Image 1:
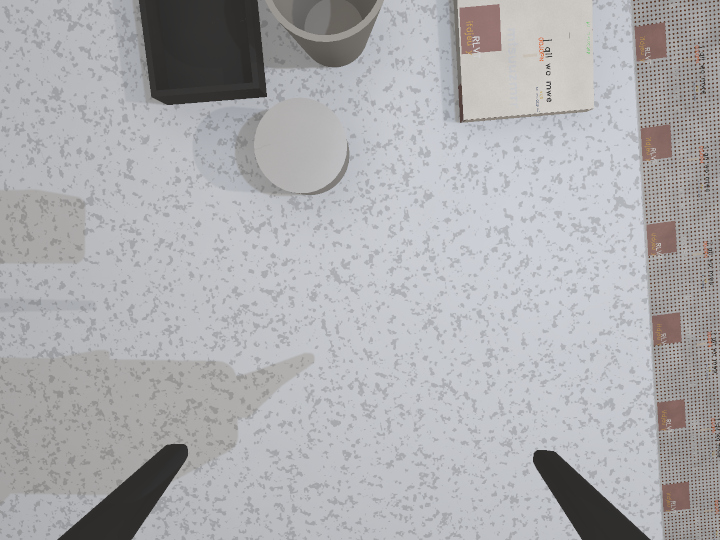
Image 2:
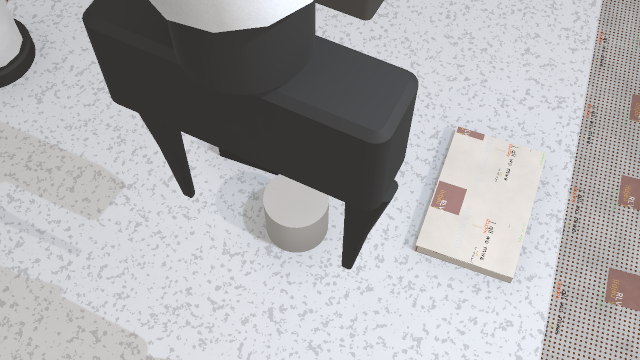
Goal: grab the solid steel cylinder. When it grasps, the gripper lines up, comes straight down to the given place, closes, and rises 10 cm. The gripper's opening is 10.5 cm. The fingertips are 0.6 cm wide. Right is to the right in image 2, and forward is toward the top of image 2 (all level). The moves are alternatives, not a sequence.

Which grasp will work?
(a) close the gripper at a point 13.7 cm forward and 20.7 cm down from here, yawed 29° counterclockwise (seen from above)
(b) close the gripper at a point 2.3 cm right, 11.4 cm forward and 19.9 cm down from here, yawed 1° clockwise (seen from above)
(b)

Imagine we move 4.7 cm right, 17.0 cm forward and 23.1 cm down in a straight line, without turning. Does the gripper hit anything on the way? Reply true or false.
true

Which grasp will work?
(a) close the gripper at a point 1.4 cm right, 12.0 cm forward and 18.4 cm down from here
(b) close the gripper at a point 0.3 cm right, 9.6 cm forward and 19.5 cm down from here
(a)

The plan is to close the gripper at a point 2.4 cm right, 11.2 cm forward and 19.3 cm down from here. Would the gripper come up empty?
No.

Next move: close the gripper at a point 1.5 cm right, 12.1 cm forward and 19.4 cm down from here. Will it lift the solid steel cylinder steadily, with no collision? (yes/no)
yes

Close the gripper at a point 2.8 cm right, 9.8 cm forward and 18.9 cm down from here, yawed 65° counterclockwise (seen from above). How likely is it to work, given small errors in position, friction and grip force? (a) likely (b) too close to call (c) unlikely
c

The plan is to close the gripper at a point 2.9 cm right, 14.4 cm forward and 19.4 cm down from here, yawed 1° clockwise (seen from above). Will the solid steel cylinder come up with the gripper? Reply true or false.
false

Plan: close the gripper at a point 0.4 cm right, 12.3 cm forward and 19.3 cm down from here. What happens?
It's held firmly, and lifts cleanly.
